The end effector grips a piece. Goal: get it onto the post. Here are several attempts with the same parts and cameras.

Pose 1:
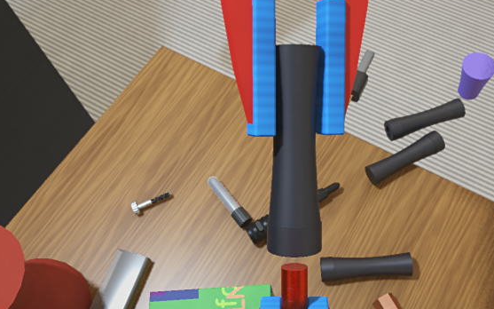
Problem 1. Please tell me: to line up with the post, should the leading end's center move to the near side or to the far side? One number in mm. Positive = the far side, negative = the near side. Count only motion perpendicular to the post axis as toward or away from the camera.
0.0
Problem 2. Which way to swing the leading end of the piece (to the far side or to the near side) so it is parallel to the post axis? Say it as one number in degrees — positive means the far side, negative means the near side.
0
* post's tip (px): (294, 266)
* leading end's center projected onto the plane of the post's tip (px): (294, 266)

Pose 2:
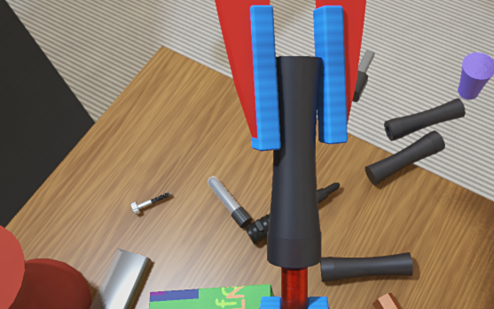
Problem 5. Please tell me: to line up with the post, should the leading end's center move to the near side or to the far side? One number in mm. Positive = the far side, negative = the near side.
0.0
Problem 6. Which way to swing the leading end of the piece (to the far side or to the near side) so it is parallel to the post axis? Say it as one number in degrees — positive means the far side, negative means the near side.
0
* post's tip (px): (294, 266)
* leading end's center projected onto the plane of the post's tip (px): (294, 266)

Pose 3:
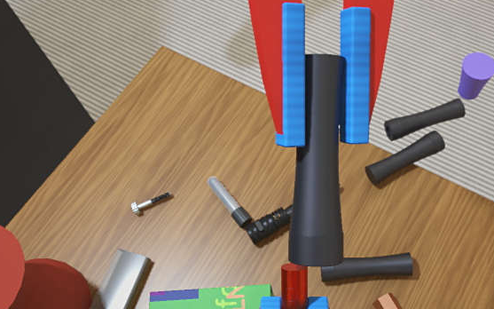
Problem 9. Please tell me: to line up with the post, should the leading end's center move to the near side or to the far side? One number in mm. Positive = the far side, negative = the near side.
2.2
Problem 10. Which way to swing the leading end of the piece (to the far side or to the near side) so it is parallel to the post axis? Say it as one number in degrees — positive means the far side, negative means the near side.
5
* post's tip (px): (294, 266)
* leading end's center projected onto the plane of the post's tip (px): (315, 269)

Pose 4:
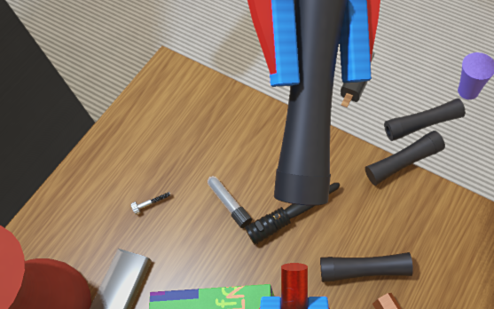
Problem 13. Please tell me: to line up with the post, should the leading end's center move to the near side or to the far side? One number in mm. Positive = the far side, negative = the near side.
-1.2
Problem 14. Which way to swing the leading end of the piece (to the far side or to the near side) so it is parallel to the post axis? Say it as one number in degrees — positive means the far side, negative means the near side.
-1
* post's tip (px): (294, 266)
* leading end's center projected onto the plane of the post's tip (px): (300, 265)

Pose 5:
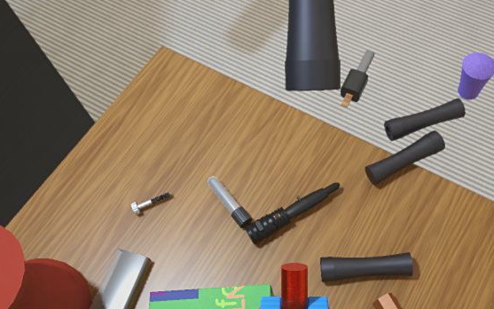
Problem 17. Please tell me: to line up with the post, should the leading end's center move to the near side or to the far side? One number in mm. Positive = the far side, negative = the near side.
-2.4
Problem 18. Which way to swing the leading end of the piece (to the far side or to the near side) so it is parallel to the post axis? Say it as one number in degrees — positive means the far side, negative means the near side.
-3
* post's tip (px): (294, 266)
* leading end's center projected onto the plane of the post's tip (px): (312, 264)

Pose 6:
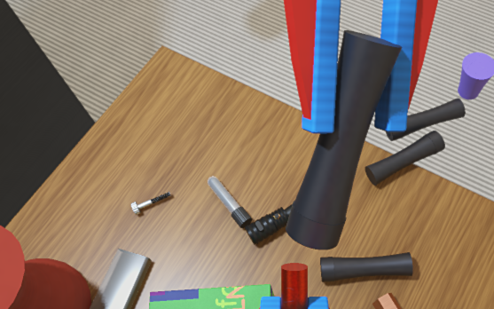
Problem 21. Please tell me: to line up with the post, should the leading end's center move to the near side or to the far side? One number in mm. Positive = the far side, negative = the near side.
0.1
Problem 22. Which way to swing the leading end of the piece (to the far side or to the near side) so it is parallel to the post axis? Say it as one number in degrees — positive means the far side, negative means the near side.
-14
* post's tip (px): (294, 266)
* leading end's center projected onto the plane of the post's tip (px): (311, 266)

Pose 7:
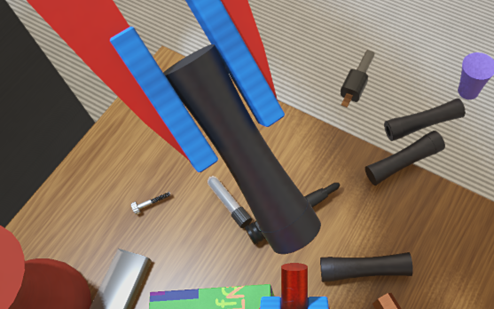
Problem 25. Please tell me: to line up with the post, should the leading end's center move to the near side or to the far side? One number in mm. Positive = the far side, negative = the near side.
1.3
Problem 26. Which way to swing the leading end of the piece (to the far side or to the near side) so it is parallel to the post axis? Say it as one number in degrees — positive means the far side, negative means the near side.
-19
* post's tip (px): (294, 266)
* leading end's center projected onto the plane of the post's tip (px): (296, 268)

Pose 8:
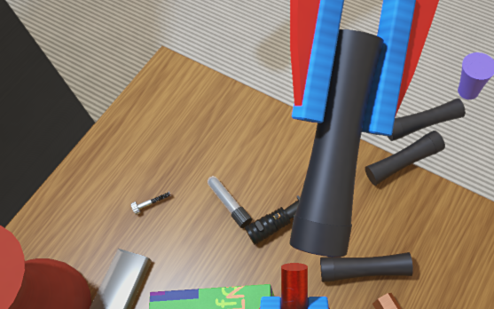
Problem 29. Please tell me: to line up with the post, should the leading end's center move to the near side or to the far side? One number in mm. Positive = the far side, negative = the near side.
10.6
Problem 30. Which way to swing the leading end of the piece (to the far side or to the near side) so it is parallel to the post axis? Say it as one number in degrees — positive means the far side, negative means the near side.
4
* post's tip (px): (294, 266)
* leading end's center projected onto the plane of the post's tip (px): (317, 278)
